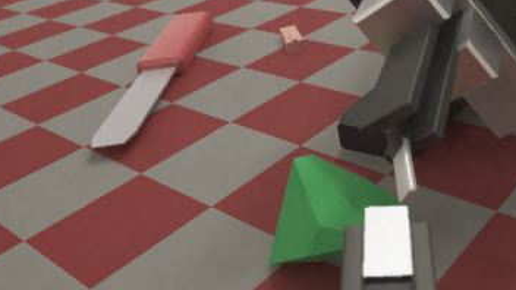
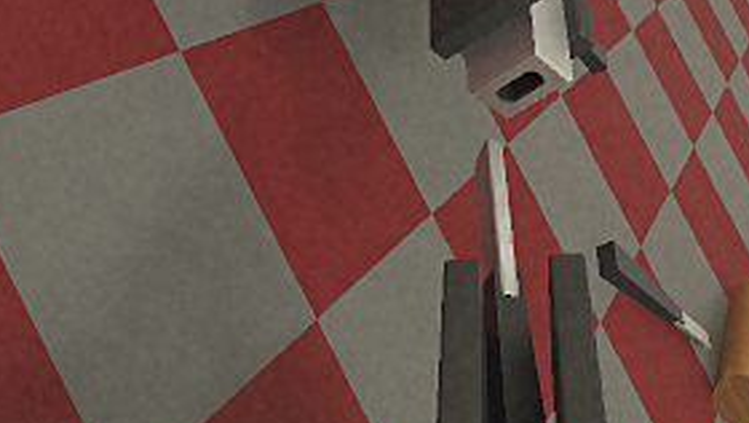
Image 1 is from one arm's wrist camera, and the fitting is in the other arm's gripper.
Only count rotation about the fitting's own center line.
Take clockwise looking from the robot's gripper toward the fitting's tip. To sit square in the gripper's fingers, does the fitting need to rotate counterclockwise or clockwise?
Counterclockwise
